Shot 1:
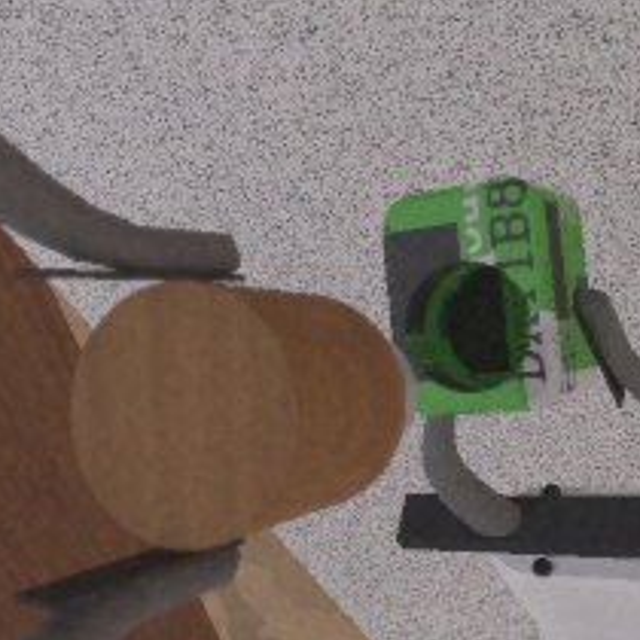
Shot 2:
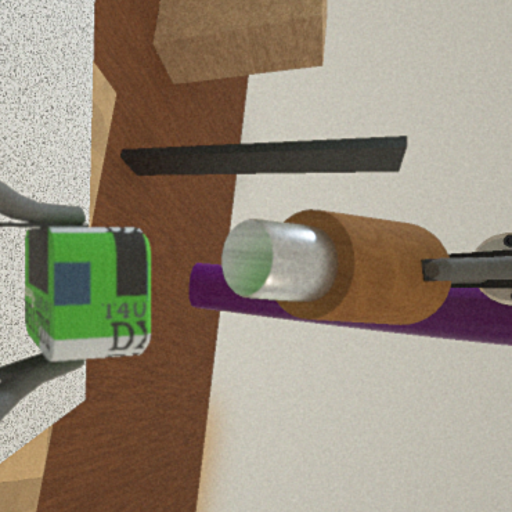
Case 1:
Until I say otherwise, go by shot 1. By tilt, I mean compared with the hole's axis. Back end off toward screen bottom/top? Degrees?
Toward screen top, 2°
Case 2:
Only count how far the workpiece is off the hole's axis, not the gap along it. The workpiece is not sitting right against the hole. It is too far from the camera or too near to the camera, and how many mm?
Too far from the camera, by 8.2 mm.
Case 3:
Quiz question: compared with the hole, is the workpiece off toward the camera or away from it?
Away from it
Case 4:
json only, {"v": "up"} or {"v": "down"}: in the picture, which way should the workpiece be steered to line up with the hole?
{"v": "up"}
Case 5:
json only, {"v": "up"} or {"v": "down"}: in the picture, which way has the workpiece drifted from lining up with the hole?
{"v": "down"}
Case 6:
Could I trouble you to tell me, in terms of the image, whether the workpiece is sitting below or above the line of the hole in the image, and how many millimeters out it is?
Below, 9.2 mm
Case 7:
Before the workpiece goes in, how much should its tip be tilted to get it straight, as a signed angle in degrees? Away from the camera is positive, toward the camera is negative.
-6°
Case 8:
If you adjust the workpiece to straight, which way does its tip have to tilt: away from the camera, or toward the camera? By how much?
Toward the camera, 6 degrees
